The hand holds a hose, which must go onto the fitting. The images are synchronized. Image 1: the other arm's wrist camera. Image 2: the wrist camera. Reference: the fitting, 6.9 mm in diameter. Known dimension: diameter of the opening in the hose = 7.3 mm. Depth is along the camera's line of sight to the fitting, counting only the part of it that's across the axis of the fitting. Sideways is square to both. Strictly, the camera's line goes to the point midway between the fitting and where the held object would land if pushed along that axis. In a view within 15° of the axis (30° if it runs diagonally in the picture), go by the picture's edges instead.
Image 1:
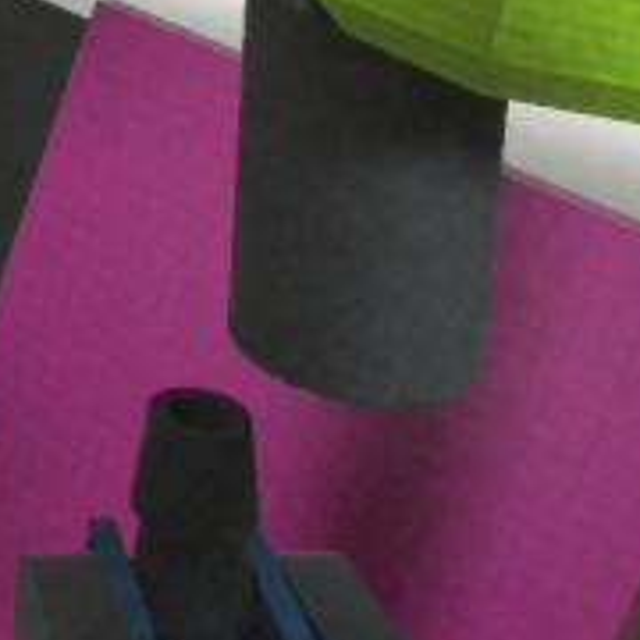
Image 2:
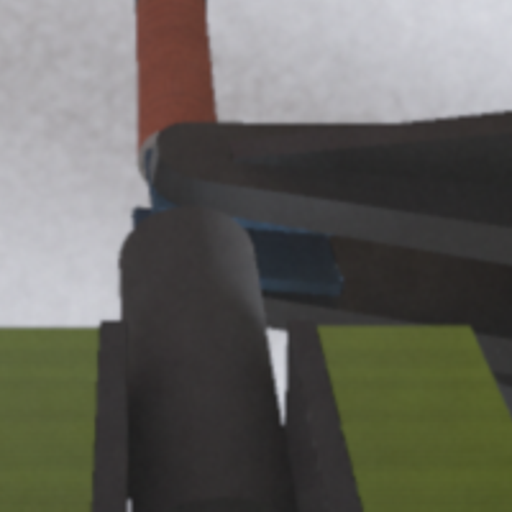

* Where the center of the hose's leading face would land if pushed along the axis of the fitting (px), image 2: [184, 236]
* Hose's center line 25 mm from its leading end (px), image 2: [209, 477]
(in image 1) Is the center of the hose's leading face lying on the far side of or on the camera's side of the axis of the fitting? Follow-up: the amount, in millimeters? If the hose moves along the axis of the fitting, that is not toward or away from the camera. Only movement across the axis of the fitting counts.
Far side, 5 mm
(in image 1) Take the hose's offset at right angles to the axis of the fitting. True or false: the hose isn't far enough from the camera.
False
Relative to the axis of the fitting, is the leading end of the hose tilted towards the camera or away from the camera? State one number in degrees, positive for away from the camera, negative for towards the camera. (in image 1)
+2.8
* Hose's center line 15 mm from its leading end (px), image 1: [370, 82]
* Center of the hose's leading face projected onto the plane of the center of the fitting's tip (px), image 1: [346, 393]
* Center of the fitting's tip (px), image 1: [199, 412]
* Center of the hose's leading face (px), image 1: [350, 343]
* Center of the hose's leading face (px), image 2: [185, 257]
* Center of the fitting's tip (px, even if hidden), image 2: [187, 307]
